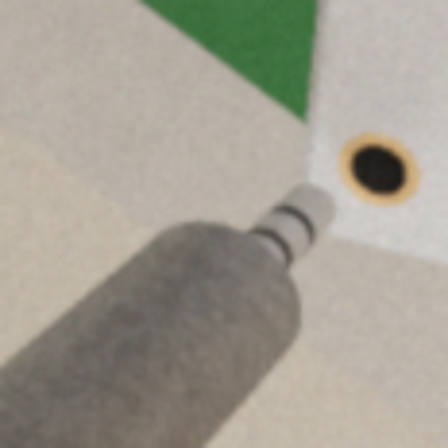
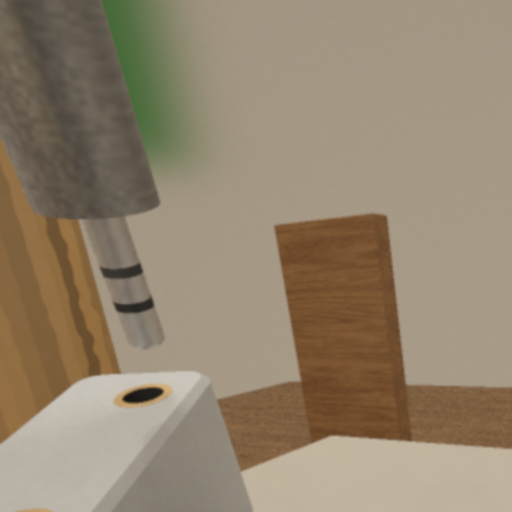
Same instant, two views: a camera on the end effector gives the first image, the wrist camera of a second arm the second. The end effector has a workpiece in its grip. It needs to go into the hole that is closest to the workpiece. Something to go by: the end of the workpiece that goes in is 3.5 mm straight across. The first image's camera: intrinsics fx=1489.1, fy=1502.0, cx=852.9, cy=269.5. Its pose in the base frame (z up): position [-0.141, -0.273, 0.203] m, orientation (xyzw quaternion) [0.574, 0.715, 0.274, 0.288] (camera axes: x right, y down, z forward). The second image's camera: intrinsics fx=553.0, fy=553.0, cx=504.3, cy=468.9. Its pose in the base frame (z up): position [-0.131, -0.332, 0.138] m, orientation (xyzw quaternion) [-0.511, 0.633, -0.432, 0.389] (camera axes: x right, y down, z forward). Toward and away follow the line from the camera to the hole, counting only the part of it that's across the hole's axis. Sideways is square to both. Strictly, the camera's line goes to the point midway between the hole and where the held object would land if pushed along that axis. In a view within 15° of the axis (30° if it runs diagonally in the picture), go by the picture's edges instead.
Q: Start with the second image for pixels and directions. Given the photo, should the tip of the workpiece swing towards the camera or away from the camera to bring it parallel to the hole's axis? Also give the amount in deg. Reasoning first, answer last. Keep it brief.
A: If it were straight, the workpiece would be seen about 72° from end-on
It's seen about 67° from end-on
Its tail end leans 72 - 67 = 5° towards the camera, so its tip points away from the camera
Answer: 5° towards
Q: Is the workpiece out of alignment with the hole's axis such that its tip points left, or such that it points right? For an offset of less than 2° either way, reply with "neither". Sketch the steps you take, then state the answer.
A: Tip at (148, 344)
20 mm back along its center line: (71, 129)
If it were straight, that would be at (64, 127)
The difference has a component of 5.9 px right
At about 13.71 px/mm, that's 5.9 / 13.71 = 0.4 mm
Its tail end leans asin(0.4 / 20) = 1° that way, so its tip points left
Answer: neither
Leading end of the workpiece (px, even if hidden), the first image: (315, 204)
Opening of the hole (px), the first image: (379, 170)
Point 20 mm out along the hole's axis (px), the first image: (273, 323)
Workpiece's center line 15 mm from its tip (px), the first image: (211, 306)
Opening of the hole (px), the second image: (143, 395)
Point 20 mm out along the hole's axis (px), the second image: (63, 201)
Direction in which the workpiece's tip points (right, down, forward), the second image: [-0.07, 0.78, 0.62]
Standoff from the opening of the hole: 5.9 mm
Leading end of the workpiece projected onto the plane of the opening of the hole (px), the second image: (167, 393)
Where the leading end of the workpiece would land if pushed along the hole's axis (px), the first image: (344, 165)
